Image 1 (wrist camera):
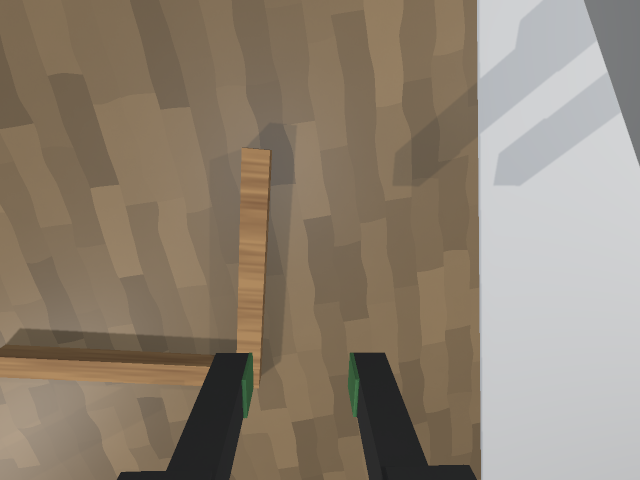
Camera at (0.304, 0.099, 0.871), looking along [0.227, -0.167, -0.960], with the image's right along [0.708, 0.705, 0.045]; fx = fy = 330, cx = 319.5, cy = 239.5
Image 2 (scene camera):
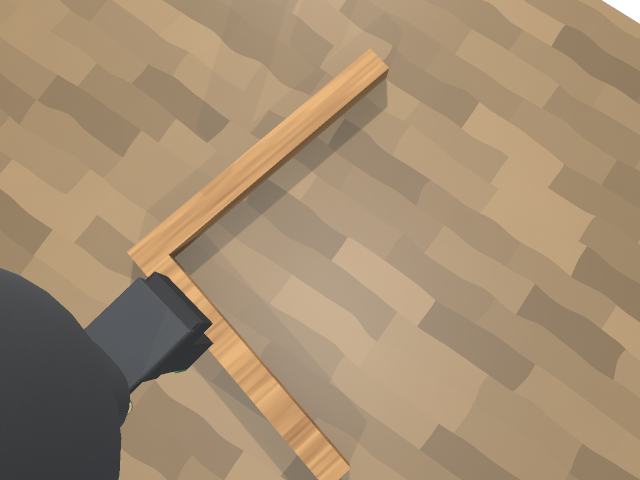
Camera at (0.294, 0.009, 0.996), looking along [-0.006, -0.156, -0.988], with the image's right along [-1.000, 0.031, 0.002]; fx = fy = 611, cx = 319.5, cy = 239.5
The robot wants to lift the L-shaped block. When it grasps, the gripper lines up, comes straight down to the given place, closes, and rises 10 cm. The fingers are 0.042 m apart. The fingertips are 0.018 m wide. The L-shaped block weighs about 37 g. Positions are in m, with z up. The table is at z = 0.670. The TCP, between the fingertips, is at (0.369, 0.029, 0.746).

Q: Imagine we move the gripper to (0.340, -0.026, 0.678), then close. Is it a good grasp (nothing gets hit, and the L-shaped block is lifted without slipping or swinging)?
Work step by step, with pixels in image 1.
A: Open fingertips: (177, 327) and (242, 327)
Their height above the table: 0.008 m
Way in: a finger hits the L-shaped block at (243, 339).
Answer: No.

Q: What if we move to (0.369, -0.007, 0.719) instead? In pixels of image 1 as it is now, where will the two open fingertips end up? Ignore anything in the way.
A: (216, 377) and (294, 377)

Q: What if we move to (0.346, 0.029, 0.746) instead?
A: (213, 338) and (312, 338)

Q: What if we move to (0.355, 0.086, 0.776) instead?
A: (326, 290) and (457, 291)

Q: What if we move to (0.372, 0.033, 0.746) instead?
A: (264, 368) and (359, 367)

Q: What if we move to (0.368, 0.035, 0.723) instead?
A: (267, 330) and (350, 330)

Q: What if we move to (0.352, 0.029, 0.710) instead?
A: (239, 307) and (318, 307)

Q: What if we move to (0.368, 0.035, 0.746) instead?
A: (260, 360) and (356, 360)

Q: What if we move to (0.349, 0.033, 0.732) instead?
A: (230, 319) and (321, 319)
